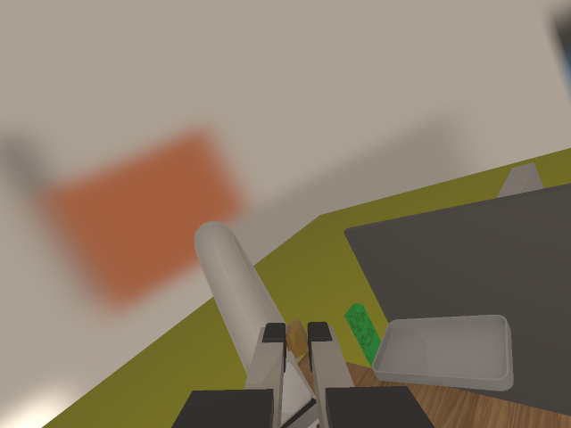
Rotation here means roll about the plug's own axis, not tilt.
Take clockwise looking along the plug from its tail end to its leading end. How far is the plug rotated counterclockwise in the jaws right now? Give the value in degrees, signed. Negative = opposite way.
25.7
